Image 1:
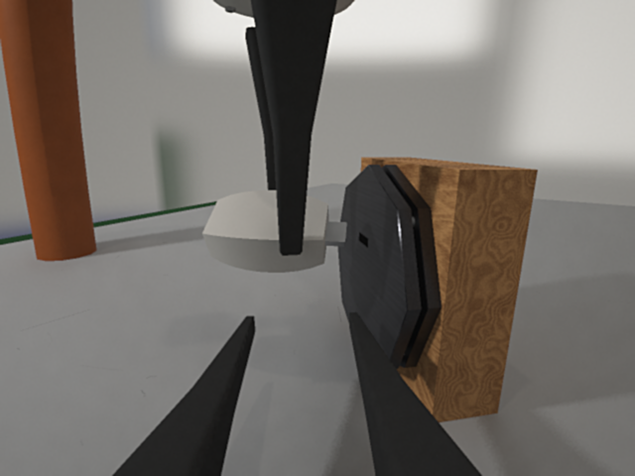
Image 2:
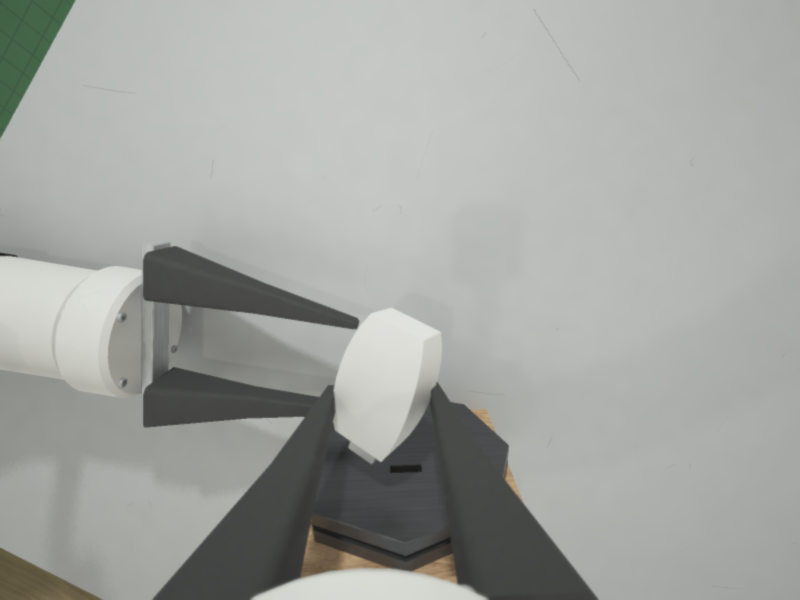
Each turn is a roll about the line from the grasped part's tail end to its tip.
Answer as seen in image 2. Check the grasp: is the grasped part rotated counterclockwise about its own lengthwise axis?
No
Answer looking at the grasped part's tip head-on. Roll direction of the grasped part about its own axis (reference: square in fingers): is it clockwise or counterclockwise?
Counterclockwise
